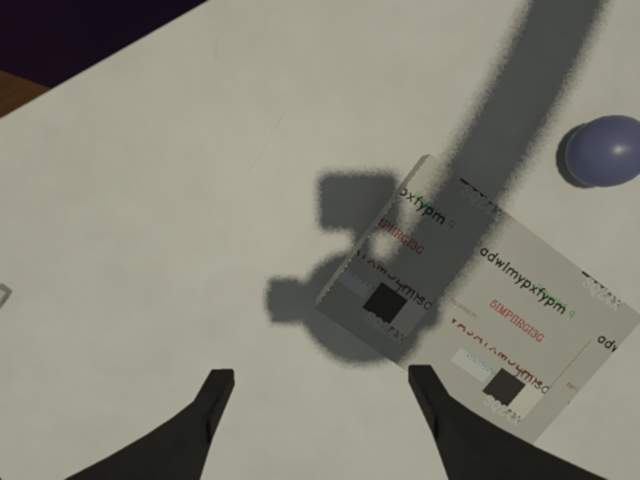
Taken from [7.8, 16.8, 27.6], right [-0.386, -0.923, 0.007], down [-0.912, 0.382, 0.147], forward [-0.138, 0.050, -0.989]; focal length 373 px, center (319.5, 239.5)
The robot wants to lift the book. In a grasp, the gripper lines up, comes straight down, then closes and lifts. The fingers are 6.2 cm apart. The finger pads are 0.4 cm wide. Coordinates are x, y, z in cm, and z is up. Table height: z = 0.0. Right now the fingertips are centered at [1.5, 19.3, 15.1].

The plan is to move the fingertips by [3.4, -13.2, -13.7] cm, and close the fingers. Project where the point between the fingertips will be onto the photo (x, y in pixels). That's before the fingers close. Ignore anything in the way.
[477, 163]

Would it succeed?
No.

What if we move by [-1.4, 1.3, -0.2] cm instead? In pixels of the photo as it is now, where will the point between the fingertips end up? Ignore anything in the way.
[304, 417]

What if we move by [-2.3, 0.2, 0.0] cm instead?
[340, 431]
